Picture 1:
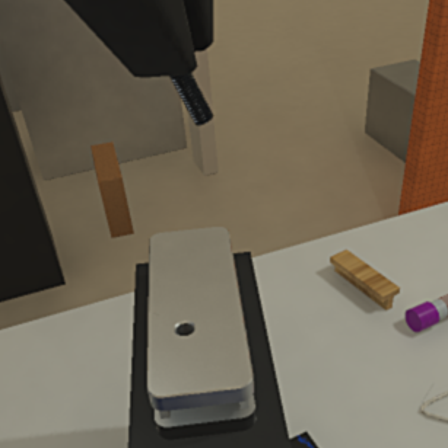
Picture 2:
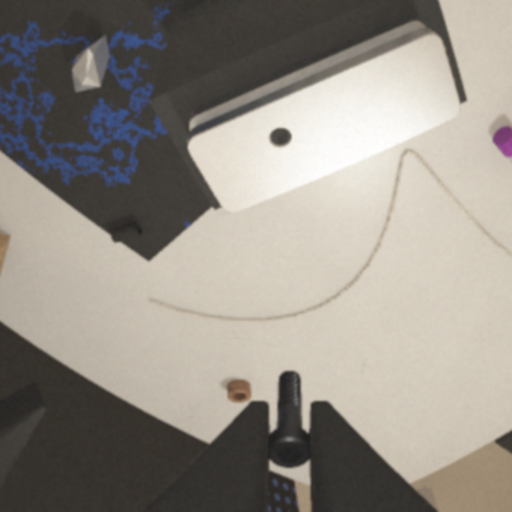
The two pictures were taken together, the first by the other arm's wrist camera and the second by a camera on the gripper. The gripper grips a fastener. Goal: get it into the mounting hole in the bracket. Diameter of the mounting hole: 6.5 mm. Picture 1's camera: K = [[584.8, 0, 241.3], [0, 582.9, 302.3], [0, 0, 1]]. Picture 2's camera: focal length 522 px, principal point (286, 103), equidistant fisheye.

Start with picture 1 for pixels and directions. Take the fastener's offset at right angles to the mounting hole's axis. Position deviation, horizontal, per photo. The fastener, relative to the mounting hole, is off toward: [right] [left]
Right
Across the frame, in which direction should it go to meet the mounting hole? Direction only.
left
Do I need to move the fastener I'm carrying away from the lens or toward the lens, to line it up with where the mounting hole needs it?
I need to move it away from the lens.
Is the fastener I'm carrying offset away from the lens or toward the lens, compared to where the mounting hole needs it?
It's offset toward the lens.
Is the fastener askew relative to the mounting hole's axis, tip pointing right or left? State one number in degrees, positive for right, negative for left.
21
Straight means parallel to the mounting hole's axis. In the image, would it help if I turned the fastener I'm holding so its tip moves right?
No
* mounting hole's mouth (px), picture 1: (184, 328)
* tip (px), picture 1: (204, 120)
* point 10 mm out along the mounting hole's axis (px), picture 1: (181, 306)
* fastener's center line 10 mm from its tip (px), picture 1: (184, 81)
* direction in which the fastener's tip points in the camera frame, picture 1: [0.42, 0.67, 0.61]
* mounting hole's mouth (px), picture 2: (280, 137)
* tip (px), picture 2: (289, 378)
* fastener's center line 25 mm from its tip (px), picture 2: (289, 454)
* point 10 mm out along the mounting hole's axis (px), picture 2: (284, 153)
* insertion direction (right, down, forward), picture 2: [-0.12, -0.41, 0.91]
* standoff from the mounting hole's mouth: 78 mm
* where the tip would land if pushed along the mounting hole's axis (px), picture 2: (259, 185)
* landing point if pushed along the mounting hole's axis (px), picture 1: (227, 351)
